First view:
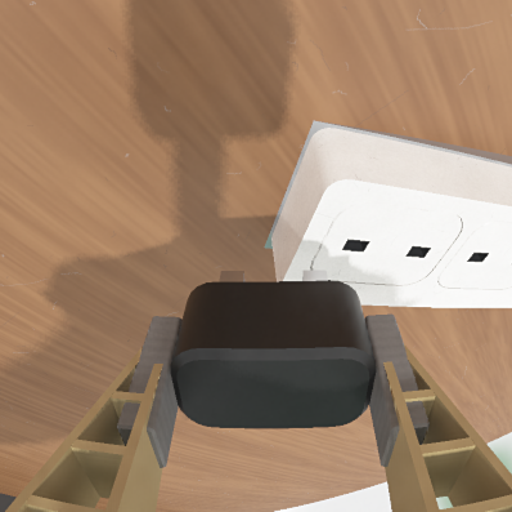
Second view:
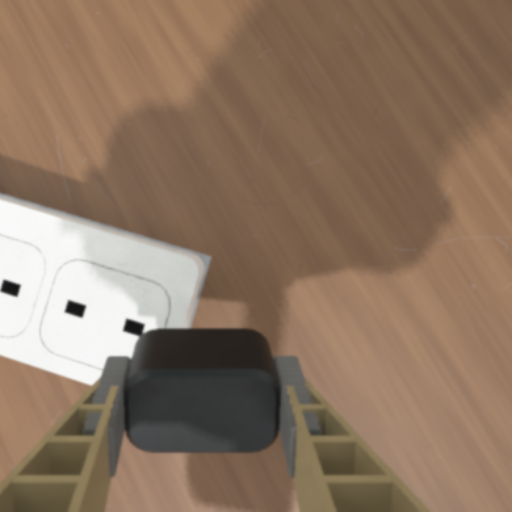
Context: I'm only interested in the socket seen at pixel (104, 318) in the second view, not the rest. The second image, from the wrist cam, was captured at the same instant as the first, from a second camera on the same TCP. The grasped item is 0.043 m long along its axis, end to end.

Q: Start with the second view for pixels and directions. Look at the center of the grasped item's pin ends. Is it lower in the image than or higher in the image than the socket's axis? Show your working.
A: Tip at [202, 333], socket at [104, 318]
Gap along the axis ≈ 8.3 mm
Pushed straight in, it lands at [204, 329]
Its miss has a component of 9.8 px toward the bottom of the picture
Scale that way ≈ 2.91 px/mm
Offset = 9.8 / 2.91 = 3.4 mm
Answer: lower
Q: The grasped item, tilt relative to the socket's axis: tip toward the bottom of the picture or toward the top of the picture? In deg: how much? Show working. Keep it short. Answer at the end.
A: Tip at [202, 333]
30 mm back along its center line: [202, 386]
If it were straight, that would be at [192, 353]
The difference has a component of 34.5 px toward the bottom of the picture
At about 3.71 px/mm, that's 34.5 / 3.71 = 9.3 mm
Its back end leans asin(9.3 / 30) = 18° that way, so its tip points toward the top of the picture
Answer: up, 18°
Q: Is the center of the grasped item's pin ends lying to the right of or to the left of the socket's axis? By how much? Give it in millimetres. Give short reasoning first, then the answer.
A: Tip at [202, 333], socket at [104, 318]
Gap along the axis ≈ 8.3 mm
Pushed straight in, it lands at [204, 329]
Its miss has a component of 99.9 px right
Scale that way ≈ 2.83 px/mm
Offset = 99.9 / 2.83 = 35.3 mm
Answer: right, 35.3 mm
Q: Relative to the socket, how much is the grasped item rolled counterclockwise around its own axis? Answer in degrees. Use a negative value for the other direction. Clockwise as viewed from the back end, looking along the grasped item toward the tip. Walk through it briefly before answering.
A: Across its tip, its midline runs from [159, 333] to [244, 333]
Matched to the socket, that would run from [160, 323] to [243, 344]
So it's rolled about 16° counterclockwise
Answer: 16
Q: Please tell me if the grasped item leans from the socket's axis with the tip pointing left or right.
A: left
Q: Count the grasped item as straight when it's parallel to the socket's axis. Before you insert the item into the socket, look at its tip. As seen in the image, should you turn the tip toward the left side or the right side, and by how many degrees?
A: The right side, 5 degrees
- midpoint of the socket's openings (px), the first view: [388, 249]
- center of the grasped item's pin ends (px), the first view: [273, 275]
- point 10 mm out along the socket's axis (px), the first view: [397, 275]
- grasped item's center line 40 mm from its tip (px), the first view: [273, 387]
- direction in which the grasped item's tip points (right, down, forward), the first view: [0.01, -0.39, 0.92]
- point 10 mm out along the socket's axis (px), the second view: [96, 322]
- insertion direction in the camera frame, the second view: [0.09, 0.08, 0.99]
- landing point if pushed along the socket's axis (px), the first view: [270, 252]
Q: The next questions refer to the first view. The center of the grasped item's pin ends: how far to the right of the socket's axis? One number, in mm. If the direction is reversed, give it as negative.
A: -33.6
